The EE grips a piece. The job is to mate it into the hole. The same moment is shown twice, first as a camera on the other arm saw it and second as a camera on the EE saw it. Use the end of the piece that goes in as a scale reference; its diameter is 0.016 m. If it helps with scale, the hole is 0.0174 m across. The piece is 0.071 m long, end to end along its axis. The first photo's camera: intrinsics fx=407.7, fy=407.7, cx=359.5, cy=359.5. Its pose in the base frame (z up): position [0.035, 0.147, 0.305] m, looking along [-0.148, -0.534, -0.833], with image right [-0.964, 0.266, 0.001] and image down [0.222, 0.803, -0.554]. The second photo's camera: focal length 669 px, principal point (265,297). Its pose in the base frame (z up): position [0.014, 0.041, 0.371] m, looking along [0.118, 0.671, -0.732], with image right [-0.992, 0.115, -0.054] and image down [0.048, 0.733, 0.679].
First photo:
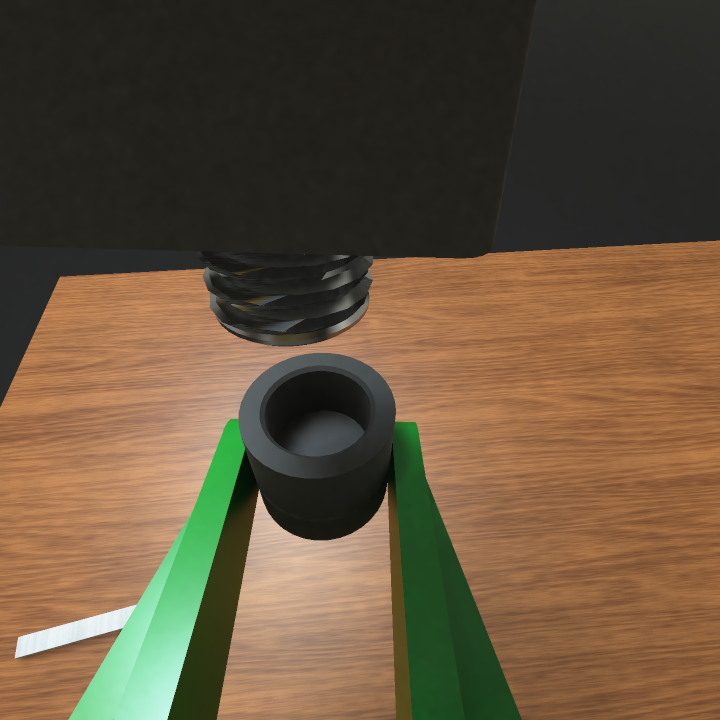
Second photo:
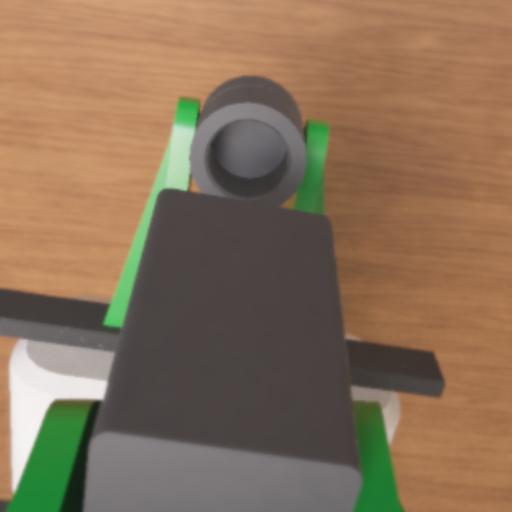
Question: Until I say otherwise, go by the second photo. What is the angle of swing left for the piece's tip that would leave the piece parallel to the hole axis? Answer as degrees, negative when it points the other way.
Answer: -1

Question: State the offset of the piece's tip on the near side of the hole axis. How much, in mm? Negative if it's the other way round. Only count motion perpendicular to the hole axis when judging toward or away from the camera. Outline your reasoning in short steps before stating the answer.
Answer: The second photo: tip at (235,253), hole at (247,161)
The first photo: tip at (293,302), hole at (318,407)
Let g be the gap along the axis, d the offset away from the second photo's camera, and s the offset to the right in the second photo
s ≈ -0.7 mm
In the second photo it looks 17.1 mm out along the axis: 0.36 g + 0.93 d + 0.01 s = 17.1
In the first photo it looks 10.8 mm out along the axis: 0.62 g - 0.78 d - 0.07 s = 10.8
Solving: g = 27.2 mm, d = 7.9 mm
=> -7.9

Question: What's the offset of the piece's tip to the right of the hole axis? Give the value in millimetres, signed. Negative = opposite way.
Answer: -0.7

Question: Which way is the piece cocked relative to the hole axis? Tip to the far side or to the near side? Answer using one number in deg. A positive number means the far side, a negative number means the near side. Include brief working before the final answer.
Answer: If it were straight, the piece would be seen about 29° from end-on
It's seen about 23° from end-on
Its back end leans 29 - 23 = 6° to the near side, so its tip points to the far side
=> +6
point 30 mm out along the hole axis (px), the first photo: (302,239)
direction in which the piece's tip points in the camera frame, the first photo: [-0.02, 0.77, 0.64]
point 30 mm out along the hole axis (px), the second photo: (241,222)
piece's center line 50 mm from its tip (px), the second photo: (221,414)
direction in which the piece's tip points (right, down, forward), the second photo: [-0.01, -0.45, 0.89]
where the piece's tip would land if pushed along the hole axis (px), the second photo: (241,194)
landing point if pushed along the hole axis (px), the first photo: (312,449)
